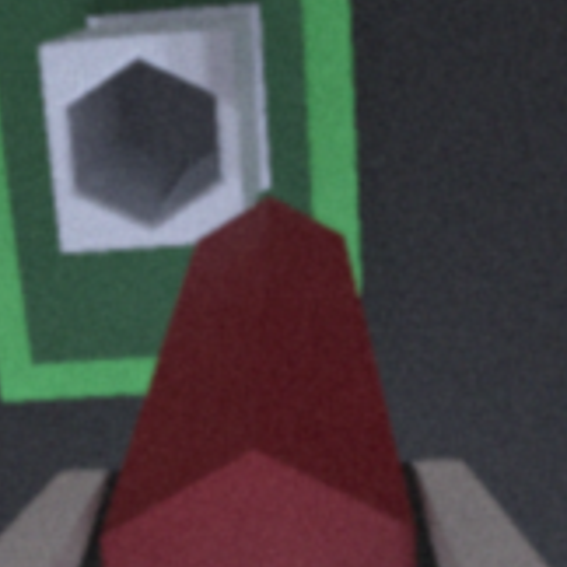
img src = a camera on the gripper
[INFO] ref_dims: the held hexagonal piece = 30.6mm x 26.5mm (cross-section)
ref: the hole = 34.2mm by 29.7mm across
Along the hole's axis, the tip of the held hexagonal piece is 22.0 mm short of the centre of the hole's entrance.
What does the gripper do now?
Tilt the held hexagonal piece's tail end 2.0 degrees toward the bottom of the picture, pivoting on its leading end. Move the held hexagonal piece 25.9 mm to the left and 21.7 mm toward the top of the picture. Then push it straight in.
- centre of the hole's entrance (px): [143, 142]
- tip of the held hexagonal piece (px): [272, 277]
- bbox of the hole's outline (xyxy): [66, 61, 220, 222]
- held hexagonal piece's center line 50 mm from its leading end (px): [269, 363]
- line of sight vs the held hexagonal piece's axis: 14.0 degrees
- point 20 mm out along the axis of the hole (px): [126, 160]
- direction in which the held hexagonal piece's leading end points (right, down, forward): [-0.03, -0.43, 0.90]
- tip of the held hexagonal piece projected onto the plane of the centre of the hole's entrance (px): [276, 247]
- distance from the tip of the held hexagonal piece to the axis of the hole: 33.8 mm
